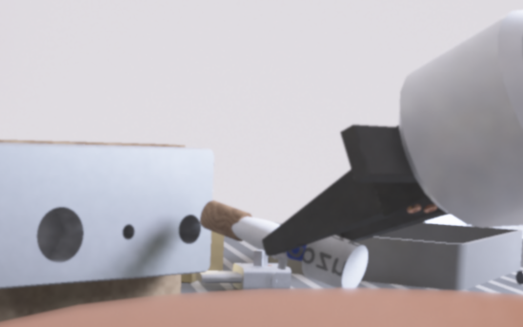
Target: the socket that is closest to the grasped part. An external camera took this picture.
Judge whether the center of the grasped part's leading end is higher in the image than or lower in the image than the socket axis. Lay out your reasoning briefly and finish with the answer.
Tip at (208, 214), socket at (189, 229)
Gap along the axis ≈ 9.9 mm
Pushed straight in, it lands at (191, 212)
Its miss has a component of 17.4 px toward the top of the picture
Scale that way ≈ 2.63 px/mm
Offset = 17.4 / 2.63 = 6.6 mm
Answer: higher
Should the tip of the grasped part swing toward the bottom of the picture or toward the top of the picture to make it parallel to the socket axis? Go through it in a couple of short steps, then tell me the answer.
Tip at (208, 214)
50 mm back along its center line: (321, 256)
If it were straight, that would be at (306, 226)
The difference has a component of 28.2 px toward the bottom of the picture
At about 2.89 px/mm, that's 28.2 / 2.89 = 9.8 mm
Its rear end leans asin(9.8 / 50) = 11° that way, so its tip points toward the top of the picture
Answer: down
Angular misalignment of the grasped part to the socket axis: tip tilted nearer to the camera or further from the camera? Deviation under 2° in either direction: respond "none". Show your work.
Tip at (208, 214)
50 mm back along its center line: (321, 256)
If it were straight, that would be at (306, 226)
The difference has a component of 24.5 px further from the camera
At about 1.93 px/mm, that's 24.5 / 1.93 = 12.7 mm
Its rear end leans asin(12.7 / 50) = 15° that way, so its tip points nearer to the camera
Answer: nearer
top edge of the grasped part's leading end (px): (212, 200)
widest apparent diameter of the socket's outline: 30 px
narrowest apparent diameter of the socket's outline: 22 px
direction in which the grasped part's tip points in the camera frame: [-0.81, -0.32, 0.49]
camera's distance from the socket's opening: 42.3 cm
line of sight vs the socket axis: 42°
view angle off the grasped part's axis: 58°
